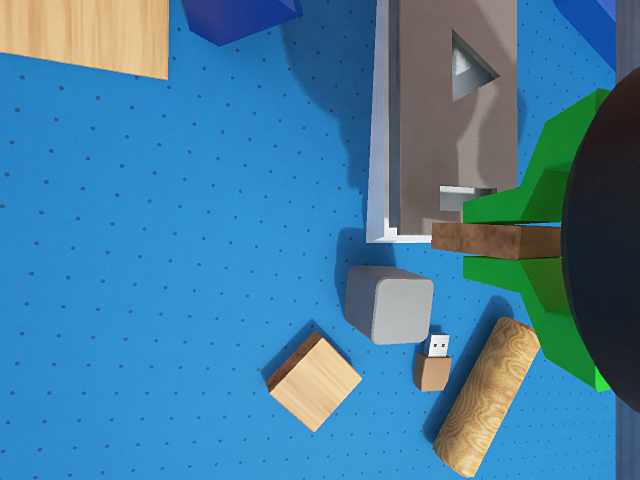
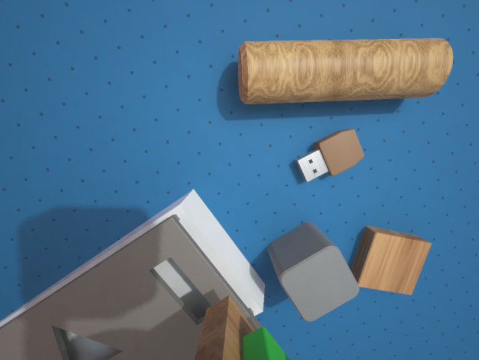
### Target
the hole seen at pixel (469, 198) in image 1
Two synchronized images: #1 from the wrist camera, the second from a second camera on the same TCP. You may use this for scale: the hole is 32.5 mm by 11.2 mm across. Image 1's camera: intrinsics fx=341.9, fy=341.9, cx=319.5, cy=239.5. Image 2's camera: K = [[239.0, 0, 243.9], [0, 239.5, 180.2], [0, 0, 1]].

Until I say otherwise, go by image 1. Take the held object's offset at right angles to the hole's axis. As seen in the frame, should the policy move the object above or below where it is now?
Above

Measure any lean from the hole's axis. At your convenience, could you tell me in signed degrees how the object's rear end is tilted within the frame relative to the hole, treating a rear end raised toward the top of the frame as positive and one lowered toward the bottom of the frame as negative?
-5°

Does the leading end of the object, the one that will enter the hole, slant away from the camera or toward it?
toward

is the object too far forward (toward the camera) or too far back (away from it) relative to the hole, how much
too far forward, 19.9 mm

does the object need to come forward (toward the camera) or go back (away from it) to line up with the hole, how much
back, 19.9 mm
